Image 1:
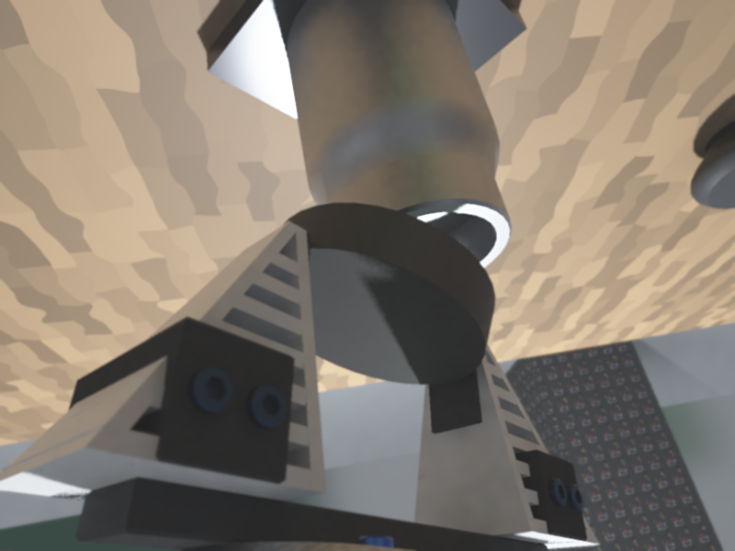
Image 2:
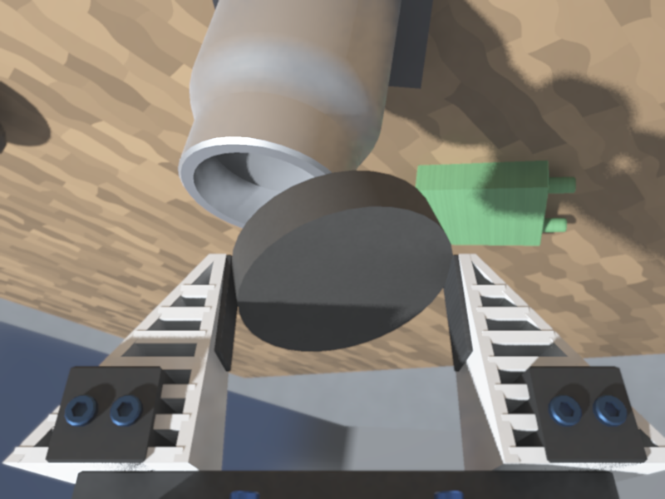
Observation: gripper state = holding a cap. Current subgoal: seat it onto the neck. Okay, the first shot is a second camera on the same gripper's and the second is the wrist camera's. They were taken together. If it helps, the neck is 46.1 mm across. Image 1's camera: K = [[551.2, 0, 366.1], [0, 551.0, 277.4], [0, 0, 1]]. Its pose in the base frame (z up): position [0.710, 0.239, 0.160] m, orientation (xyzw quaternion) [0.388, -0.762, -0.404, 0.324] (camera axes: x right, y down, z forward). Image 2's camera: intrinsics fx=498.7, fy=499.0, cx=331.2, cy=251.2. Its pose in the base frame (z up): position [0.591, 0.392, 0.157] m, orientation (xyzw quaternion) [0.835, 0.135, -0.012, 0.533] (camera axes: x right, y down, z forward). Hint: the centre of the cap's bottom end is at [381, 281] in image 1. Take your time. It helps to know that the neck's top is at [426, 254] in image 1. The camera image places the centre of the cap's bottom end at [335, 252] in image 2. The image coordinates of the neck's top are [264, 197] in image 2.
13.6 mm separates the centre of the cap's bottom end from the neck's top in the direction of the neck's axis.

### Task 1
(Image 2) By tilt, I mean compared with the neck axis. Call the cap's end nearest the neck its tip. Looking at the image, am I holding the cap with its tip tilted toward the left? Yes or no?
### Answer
Yes
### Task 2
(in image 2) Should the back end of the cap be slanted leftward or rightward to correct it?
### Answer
It should be slanted leftward.
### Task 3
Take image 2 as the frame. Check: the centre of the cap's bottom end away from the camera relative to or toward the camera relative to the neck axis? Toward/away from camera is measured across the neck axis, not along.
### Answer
toward
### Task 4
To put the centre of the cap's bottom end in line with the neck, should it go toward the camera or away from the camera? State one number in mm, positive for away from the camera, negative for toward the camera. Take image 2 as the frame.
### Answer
4.6
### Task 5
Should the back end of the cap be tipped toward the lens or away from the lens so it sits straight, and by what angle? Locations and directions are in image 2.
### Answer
Away from the lens, 20.8°
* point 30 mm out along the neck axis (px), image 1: [455, 360]
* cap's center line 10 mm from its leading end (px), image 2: [346, 283]
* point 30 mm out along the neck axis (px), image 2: [236, 302]
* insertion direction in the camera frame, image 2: [0.16, -0.89, 0.43]
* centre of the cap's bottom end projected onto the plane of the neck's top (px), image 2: [344, 206]
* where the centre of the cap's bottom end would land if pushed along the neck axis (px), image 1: [370, 232]
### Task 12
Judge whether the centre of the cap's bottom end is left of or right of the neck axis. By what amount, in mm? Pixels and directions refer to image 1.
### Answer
left, 12.3 mm
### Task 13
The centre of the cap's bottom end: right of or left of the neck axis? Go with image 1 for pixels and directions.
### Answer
left
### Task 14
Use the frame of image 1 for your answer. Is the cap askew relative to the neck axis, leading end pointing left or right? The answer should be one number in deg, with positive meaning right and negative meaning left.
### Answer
26.0
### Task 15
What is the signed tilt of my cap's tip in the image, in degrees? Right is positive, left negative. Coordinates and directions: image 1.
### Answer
26.0°
